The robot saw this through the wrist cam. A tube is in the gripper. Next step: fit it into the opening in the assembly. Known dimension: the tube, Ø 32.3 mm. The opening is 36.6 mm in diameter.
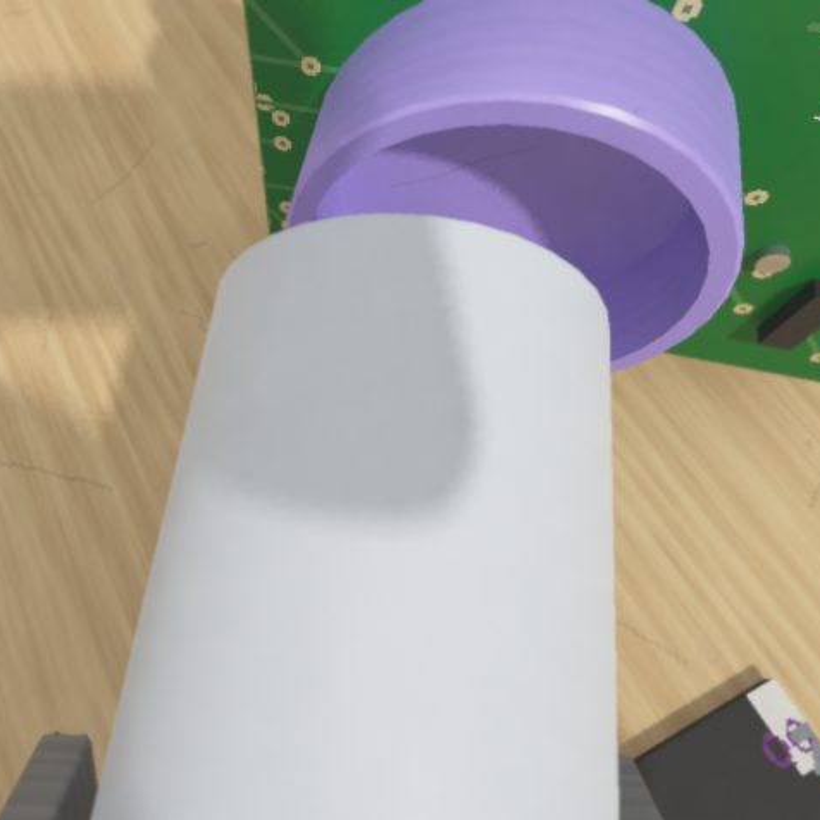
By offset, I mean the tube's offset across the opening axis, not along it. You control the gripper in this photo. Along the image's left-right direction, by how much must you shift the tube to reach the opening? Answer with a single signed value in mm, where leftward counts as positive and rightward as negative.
-6.8 mm
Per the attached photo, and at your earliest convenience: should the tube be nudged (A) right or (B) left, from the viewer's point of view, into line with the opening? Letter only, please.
A
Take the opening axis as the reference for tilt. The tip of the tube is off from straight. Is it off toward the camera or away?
toward
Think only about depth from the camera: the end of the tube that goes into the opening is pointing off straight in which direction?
Toward the camera
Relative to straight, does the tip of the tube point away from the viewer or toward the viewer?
toward
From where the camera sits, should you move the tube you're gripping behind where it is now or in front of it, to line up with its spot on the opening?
Behind
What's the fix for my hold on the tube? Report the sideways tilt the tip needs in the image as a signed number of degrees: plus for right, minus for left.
4.3°
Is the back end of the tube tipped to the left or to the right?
right
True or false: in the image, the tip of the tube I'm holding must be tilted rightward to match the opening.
True
